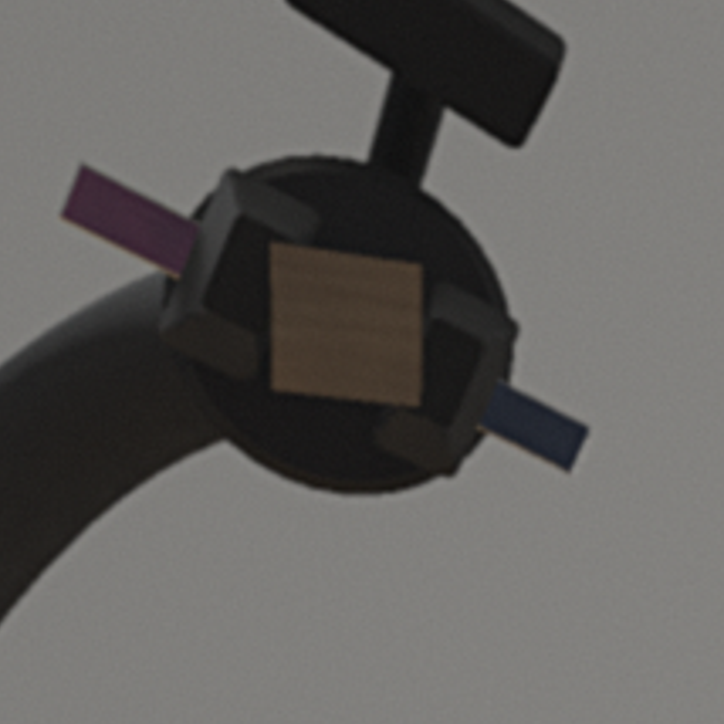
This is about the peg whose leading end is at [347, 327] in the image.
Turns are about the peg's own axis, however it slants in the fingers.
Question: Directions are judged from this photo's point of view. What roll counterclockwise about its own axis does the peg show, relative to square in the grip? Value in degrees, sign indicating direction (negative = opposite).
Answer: 21
